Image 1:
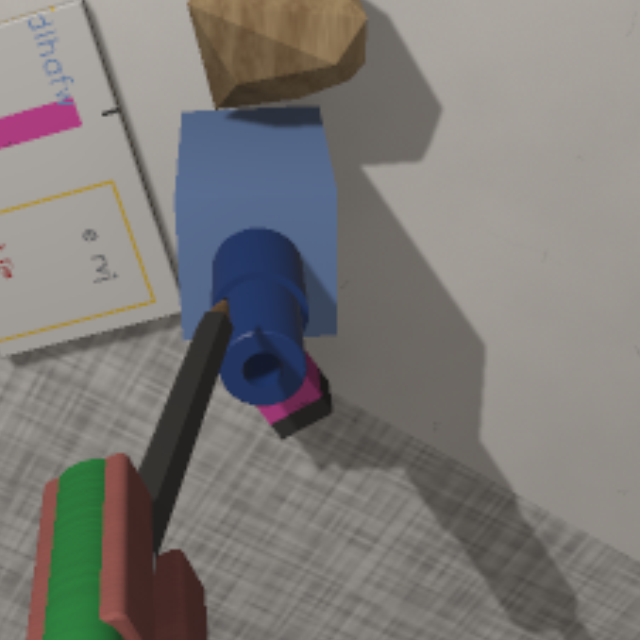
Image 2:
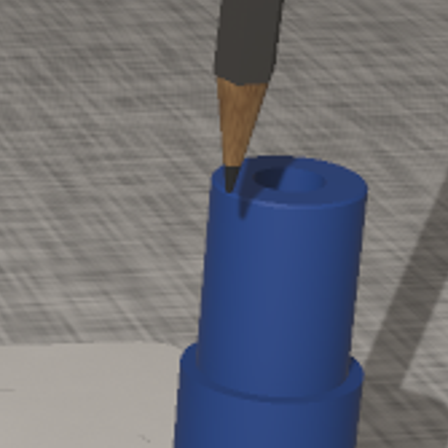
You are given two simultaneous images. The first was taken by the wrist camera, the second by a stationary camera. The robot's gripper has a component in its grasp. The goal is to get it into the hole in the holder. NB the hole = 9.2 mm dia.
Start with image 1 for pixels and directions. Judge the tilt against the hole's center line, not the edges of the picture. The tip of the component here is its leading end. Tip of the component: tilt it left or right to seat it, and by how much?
Left by 7°
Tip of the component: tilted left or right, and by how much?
Right by 7°
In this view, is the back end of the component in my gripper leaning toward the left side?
Yes
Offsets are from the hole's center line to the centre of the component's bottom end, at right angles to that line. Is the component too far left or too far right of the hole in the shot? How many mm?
Left, 7.5 mm
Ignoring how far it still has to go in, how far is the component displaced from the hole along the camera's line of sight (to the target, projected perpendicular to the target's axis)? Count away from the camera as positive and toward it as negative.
-21.2 mm
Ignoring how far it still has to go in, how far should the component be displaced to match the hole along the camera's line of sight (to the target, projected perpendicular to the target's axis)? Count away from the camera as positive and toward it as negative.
+21.2 mm
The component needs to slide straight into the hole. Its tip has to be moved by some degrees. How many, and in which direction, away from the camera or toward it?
7 degrees, toward the camera.
